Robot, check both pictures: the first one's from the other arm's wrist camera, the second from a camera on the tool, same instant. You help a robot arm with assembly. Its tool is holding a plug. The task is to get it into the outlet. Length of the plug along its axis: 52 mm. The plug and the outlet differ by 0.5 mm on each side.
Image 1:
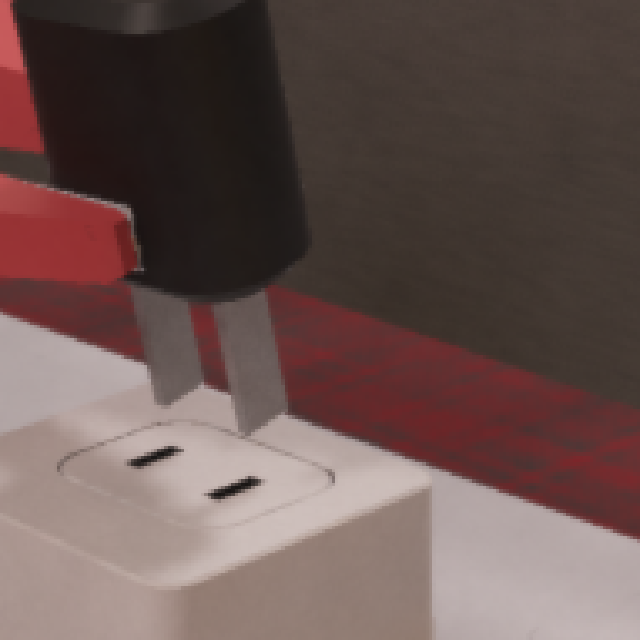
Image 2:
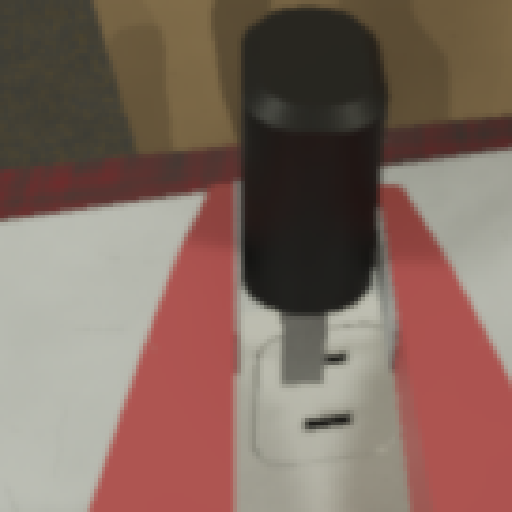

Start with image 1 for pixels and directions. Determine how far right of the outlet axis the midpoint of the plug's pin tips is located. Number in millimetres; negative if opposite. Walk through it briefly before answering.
Tip at (221,409), outlet at (194,472)
Gap along the axis ≈ 7.1 mm
Pushed straight in, it lands at (223,469)
Its miss has a component of 29.8 px right
Scale that way ≈ 9.15 px/mm
Offset = 29.8 / 9.15 = 3.3 mm
So: 3.3

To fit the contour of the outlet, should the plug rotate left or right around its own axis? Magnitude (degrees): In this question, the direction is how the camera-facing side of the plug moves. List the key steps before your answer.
Across its tip, its midline runs from (201,422) to (241,396)
Matched to the outlet, that would run from (201,422) to (242,396)
So it's rolled about 2° right
So: Left, 2°

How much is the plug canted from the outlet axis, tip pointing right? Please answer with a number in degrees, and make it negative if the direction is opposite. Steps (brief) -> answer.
Tip at (221,409)
30 mm back along its center line: (170,165)
If it were straight, that would be at (213,148)
The difference has a component of 42.7 px left
At about 9.54 px/mm, that's 42.7 / 9.54 = 4.5 mm
Its upper end leans asin(4.5 / 30) = 9° that way, so its tip points right
So: 9

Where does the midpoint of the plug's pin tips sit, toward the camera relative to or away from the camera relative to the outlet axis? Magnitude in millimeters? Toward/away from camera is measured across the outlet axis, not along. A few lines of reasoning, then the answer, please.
Image 1: tip at (221,409), outlet at (194,472)
Image 2: tip at (299,351), outlet at (326,390)
Let g be the gap along the axis, d the offset away from image 1's camera, and s the offset to the right in image 1
s ≈ 3.3 mm
In image 1 it looks 6.8 mm out along the axis: 0.92 g + 0.39 d = 6.8
In image 2 it looks -2.6 mm across the axis (right is positive): -0.77 d - 0.64 s = -2.6
Solving: g = 7.1 mm, d = 0.6 mm
So: Away, 0.6 mm

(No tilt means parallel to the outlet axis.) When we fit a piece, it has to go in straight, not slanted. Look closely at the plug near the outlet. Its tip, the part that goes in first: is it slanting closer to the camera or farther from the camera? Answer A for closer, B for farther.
B

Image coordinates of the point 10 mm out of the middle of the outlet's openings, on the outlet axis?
(190,388)

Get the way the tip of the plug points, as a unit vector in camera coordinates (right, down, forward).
[0.25, 0.89, 0.38]

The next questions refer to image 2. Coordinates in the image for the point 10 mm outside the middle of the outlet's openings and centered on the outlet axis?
(316,343)

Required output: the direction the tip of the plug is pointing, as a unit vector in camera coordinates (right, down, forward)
[-0.07, 0.82, 0.57]

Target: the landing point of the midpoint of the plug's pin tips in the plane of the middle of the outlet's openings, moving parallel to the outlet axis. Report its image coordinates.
(307,384)
